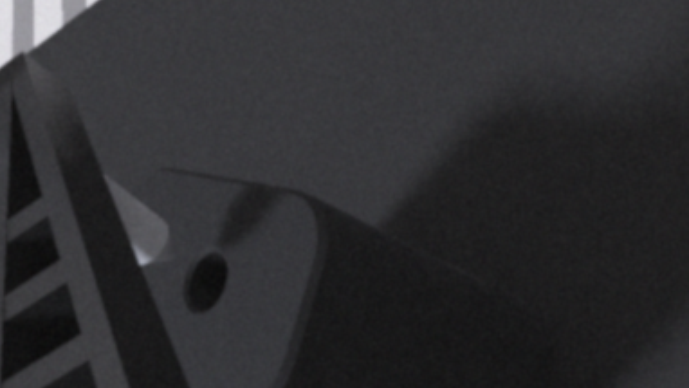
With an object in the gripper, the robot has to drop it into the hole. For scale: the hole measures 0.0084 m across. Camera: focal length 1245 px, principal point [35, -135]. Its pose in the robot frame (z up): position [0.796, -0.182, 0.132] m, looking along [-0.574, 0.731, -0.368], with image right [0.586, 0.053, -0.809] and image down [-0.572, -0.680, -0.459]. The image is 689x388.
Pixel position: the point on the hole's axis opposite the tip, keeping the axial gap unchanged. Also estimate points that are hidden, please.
[174, 266]
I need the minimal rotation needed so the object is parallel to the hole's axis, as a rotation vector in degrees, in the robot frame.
[6, -10, 0]
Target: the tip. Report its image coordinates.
[168, 256]
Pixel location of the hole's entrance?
[205, 280]
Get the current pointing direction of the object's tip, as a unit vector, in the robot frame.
[-0.17, -0.11, -0.98]
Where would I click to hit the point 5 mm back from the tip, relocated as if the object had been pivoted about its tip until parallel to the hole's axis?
[140, 243]
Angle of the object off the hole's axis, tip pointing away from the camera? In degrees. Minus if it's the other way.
4.2
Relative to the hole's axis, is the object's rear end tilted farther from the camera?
No
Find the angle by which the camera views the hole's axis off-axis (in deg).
53.6 degrees
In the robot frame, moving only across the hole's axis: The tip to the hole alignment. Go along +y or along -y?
-y
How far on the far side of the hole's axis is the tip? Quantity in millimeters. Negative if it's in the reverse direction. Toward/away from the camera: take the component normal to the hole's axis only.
2.3
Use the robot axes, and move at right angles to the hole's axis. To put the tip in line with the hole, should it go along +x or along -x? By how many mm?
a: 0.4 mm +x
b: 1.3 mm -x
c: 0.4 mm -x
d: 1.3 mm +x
d
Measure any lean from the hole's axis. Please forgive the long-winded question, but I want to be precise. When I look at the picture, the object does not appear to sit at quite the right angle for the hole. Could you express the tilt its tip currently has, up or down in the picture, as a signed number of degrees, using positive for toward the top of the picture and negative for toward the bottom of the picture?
-10.8°
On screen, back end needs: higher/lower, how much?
Lower, 10.8°
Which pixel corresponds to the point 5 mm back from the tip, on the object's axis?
[145, 238]
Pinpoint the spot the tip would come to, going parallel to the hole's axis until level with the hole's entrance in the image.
[198, 269]
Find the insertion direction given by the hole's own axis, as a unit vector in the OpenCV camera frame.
[0.81, 0.46, 0.37]
